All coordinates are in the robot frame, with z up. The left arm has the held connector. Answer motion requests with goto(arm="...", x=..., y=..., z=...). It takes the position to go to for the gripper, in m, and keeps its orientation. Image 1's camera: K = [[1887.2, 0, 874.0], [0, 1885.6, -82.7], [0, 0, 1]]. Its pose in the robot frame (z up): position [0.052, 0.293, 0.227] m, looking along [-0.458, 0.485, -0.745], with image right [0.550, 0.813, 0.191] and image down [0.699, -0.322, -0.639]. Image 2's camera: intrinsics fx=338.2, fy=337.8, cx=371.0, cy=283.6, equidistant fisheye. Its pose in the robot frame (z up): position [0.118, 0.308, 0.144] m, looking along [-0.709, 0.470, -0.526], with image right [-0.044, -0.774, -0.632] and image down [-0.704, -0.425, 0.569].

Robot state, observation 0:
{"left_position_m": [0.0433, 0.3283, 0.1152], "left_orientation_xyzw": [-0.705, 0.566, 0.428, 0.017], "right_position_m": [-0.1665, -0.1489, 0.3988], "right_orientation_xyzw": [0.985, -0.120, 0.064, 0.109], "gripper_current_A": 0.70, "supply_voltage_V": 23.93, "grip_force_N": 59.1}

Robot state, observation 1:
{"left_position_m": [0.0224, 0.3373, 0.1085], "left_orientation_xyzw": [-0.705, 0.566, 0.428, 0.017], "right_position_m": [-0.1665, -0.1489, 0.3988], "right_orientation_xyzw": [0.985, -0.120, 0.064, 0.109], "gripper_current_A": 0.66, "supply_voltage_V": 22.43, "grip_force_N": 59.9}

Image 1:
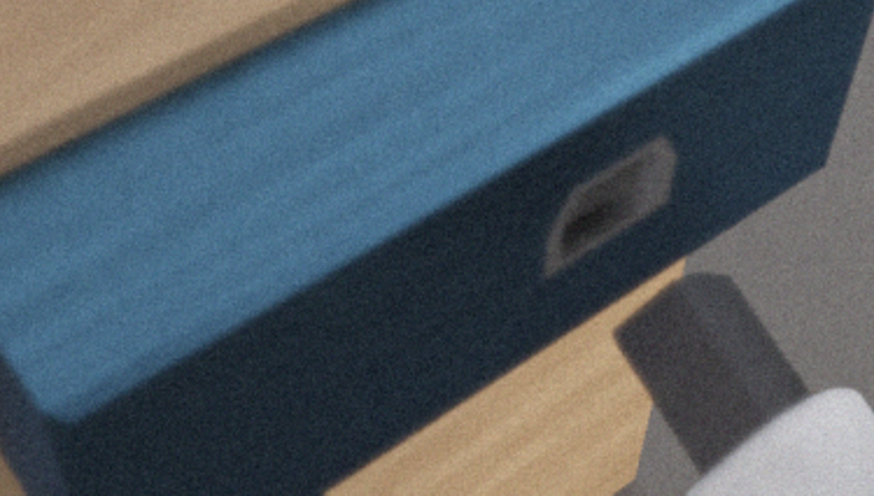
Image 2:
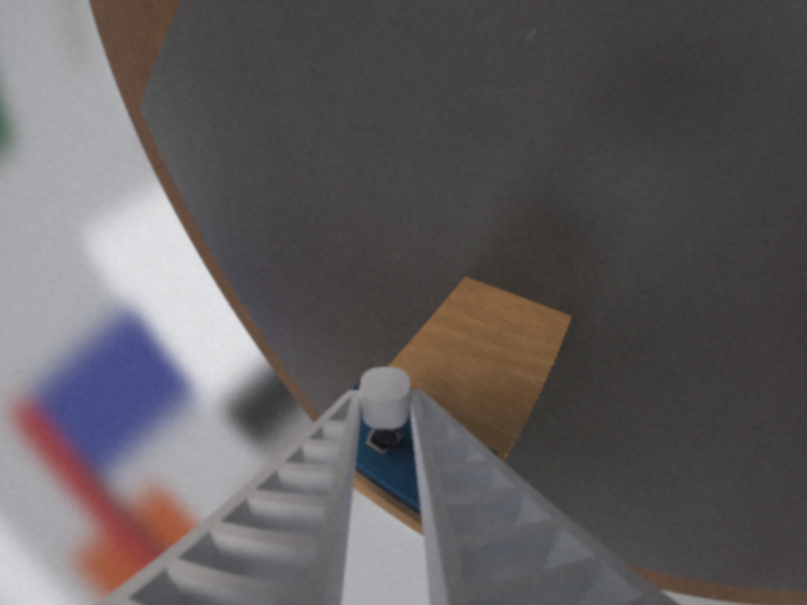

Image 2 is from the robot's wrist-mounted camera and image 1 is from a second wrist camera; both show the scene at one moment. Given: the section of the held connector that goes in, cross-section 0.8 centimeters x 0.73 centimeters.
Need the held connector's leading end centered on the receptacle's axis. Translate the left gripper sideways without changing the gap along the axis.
goto(arm="left", x=0.0222, y=0.3389, z=0.1098)
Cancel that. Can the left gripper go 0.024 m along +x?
goto(arm="left", x=0.0464, y=0.3373, z=0.1085)
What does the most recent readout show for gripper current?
0.66 A
